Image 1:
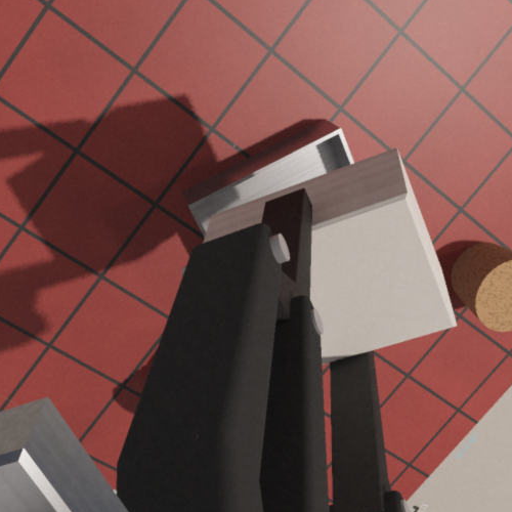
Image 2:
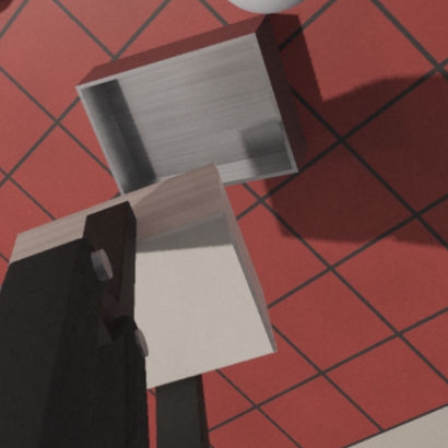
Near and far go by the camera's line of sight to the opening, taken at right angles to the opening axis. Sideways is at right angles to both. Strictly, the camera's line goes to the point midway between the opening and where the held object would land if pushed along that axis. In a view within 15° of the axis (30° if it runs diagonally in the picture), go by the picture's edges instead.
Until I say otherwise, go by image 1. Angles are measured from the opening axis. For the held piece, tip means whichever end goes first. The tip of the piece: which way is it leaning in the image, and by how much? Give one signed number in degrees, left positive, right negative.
-17.8°
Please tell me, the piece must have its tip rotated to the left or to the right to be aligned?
To the left.
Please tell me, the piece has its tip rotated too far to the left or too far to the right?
Too far to the right.
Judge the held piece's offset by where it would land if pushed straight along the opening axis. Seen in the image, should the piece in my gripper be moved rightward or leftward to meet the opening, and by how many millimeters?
Rightward, 4.5 mm
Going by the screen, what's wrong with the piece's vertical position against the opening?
It's high
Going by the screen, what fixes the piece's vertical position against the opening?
Bring it lower
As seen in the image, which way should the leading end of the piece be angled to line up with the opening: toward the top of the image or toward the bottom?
bottom
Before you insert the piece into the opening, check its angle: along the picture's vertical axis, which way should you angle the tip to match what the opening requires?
Down
